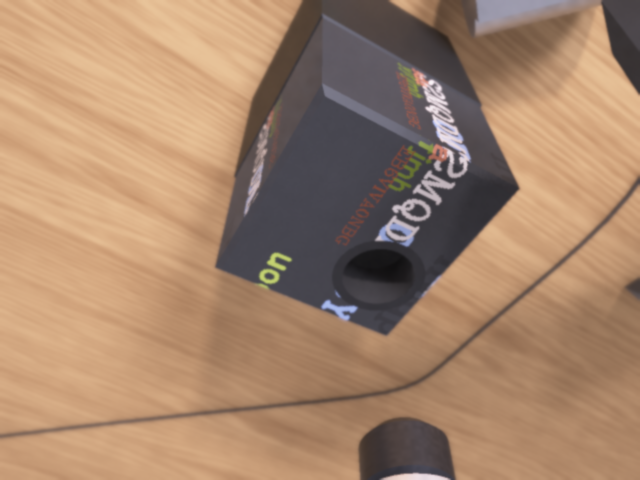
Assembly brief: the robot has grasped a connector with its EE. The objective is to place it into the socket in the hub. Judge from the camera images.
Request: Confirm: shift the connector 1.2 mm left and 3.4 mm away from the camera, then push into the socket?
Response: No. That move goes the wrong way. Shift the connector 1.2 mm left and 3.4 mm towards the camera. Then push it straight in.
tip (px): (402, 435)
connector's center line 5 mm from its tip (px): (404, 459)
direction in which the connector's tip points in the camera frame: [0.00, -0.61, 0.79]
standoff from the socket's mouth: 42.8 mm
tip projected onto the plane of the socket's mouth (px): (384, 286)
